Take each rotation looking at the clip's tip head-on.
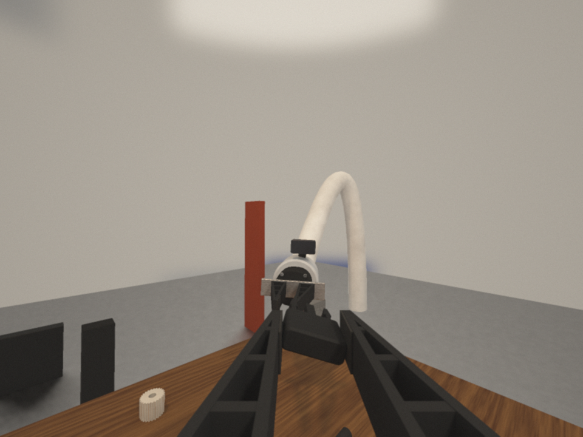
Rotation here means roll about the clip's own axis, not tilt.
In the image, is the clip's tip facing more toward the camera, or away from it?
Away
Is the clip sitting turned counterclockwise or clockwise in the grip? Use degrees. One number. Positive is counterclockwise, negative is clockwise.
16
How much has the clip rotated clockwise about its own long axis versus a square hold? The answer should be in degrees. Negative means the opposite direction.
-16
